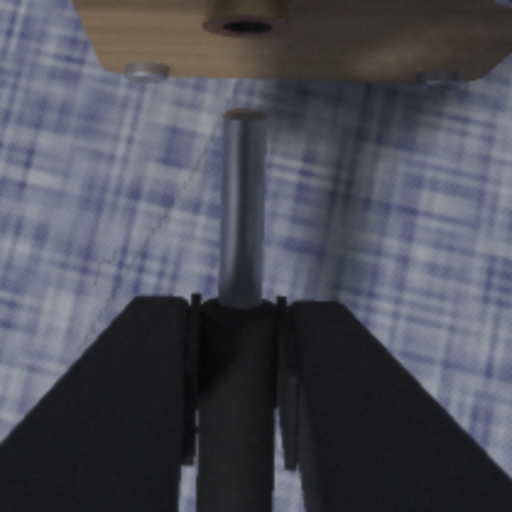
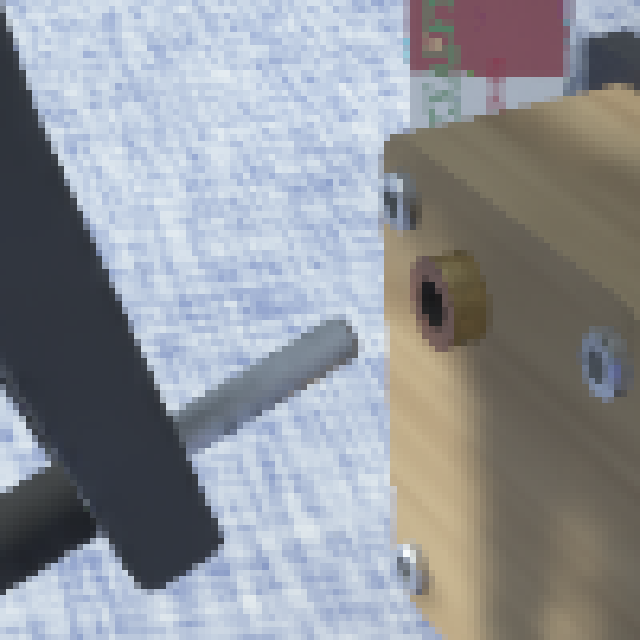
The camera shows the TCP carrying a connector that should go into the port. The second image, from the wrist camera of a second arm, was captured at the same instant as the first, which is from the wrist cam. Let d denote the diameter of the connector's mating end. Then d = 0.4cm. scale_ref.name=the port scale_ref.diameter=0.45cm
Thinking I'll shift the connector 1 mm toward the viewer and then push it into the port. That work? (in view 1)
No. Tilt the connector's tail end 19 degrees toward the viewer, pivoting on its tip. Then make that move, and slide it straight in.

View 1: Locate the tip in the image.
(245, 110)

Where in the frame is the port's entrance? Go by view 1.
(247, 26)

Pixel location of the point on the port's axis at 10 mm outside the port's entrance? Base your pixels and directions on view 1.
(245, 137)

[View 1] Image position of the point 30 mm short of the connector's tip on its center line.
(236, 435)

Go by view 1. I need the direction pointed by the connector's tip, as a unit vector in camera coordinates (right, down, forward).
[0.02, -1.00, -0.08]

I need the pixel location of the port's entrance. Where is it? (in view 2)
(432, 304)

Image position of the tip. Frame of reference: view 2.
(351, 332)

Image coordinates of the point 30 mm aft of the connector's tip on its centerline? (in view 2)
(41, 520)

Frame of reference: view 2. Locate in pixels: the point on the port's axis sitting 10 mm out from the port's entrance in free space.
(324, 332)

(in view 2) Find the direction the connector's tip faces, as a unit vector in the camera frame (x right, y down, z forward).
[0.84, -0.53, 0.12]

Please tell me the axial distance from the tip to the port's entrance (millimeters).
7 mm

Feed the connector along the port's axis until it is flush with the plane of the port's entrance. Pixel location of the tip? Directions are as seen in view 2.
(432, 312)

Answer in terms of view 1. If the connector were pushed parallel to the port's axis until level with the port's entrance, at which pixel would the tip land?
(246, 28)
